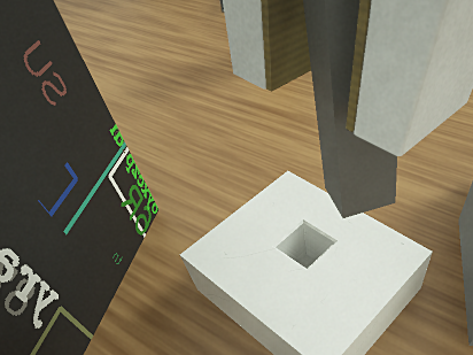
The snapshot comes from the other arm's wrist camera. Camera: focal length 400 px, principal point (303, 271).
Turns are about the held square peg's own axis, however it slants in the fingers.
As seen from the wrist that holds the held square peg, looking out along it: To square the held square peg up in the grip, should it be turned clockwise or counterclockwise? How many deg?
Counterclockwise, 31°

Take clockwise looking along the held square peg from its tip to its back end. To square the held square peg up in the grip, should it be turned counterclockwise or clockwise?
Clockwise

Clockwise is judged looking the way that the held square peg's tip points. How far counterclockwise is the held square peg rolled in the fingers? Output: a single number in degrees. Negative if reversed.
-31
